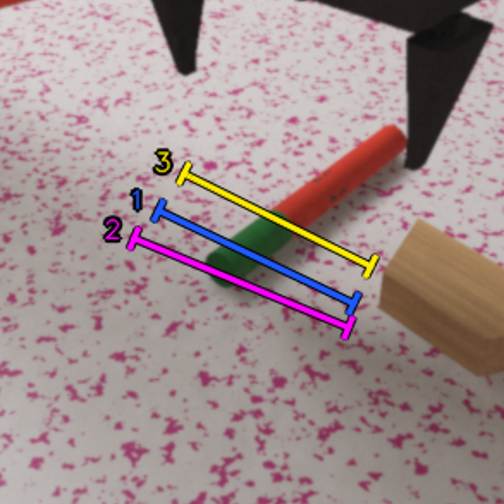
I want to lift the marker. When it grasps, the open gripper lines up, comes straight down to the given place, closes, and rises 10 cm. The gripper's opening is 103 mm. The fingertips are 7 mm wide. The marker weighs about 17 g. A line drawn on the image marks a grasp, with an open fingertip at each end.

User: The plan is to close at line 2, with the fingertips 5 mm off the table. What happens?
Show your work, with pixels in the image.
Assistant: Open fingertips: [134, 238] and [348, 327]
Way in: clear.
The fingers overlap it by 12 mm from their tips.
Width at the pads: 15 mm
Once gripped, the pads press on it head-on.
Weight: about 17 g
Center of mass: [315, 197], 68 mm horizontally from the middle of where it's gripped
The pads can hold that.
Answer: It's held firmly, and lifts cleanly.
